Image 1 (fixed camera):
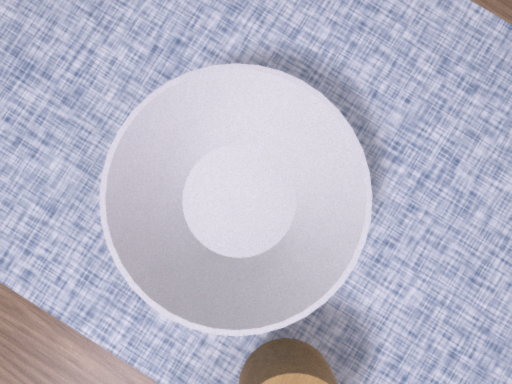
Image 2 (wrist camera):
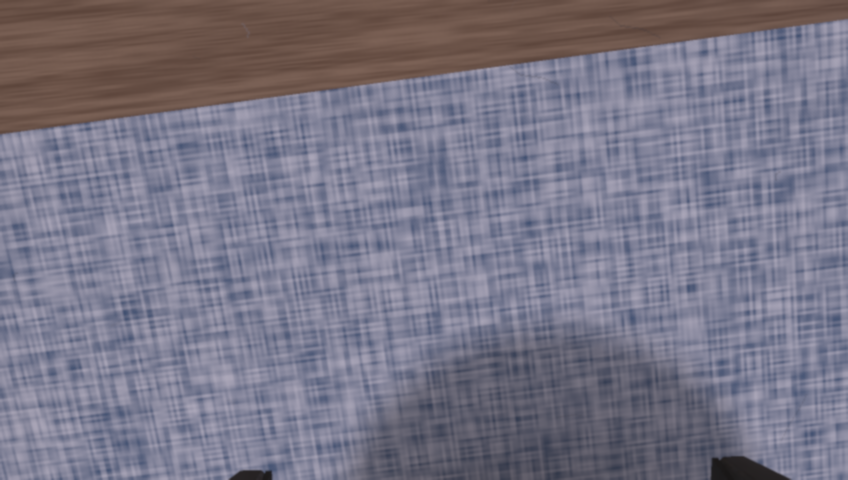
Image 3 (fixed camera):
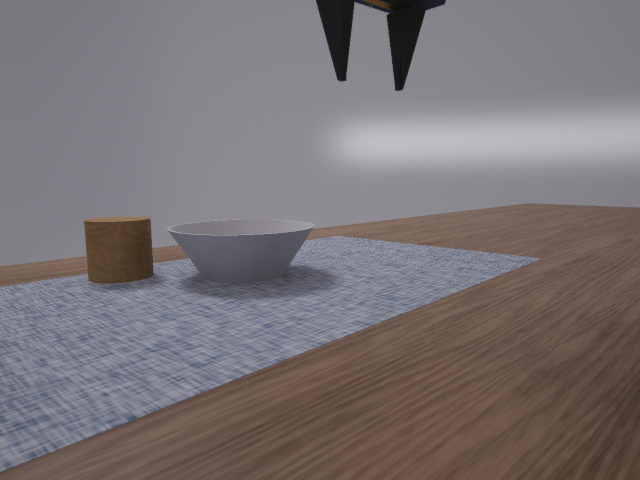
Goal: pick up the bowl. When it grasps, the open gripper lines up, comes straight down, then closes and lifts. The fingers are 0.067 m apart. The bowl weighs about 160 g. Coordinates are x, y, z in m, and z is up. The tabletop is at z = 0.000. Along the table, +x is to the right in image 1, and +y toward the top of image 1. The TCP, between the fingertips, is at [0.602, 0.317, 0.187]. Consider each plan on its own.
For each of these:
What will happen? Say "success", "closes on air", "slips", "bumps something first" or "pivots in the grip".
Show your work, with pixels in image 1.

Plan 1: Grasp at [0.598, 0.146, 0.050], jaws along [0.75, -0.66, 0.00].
Open fingertips: [299, 200] and [385, 275]
Their height above the table: 0.050 m
Way in: clear.
The fingers overlap it by 0.004 m from their tips.
Width at the pads: 0.008 m
Once gripped, the pads press on it about 30° from head-on.
Weight: about 160 g
Center of mass: [238, 199], 0.078 m horizontally from the middle of where it's gripped
That's more twist than the pads can resist.
Answer: pivots in the grip

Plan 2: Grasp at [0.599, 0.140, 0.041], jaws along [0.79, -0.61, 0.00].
Open fingertips: [297, 212] and [384, 279]
Their height above the table: 0.041 m
Way in: clear.
The fingers overlap it by 0.013 m from their tips.
Width at the pads: 0.014 m
Once gripped, the pads press on it about 25° from head-on.
Weight: about 160 g
Center of mass: [238, 199], 0.075 m horizontally from the middle of where it's gripped
That's more twist than the pads can resist.
Answer: pivots in the grip
